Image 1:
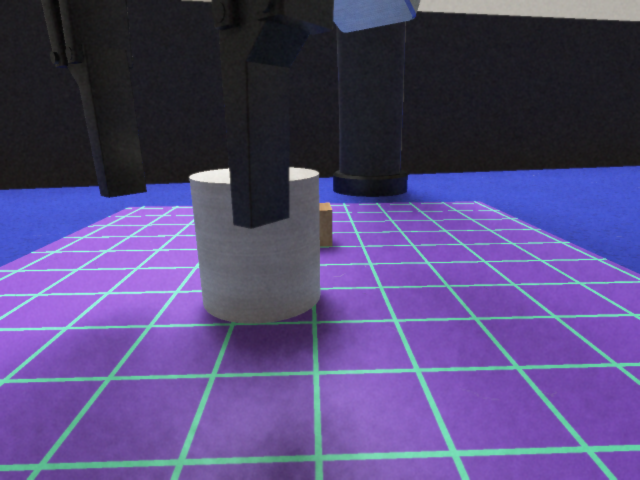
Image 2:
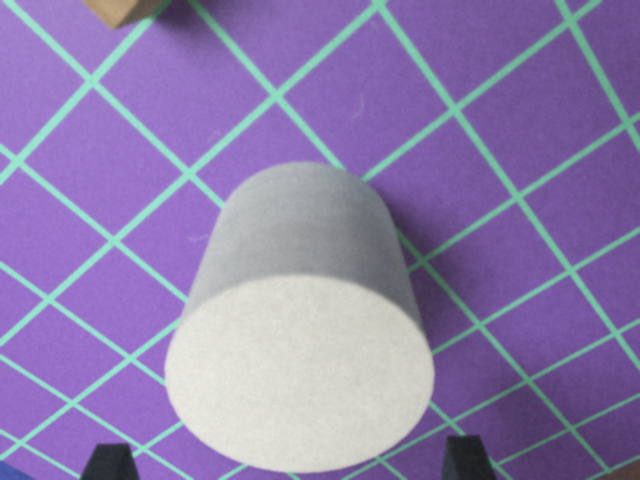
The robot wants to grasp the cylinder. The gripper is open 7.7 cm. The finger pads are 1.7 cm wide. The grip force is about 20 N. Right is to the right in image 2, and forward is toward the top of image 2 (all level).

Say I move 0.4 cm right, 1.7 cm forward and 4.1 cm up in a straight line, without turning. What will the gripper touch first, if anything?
Nothing
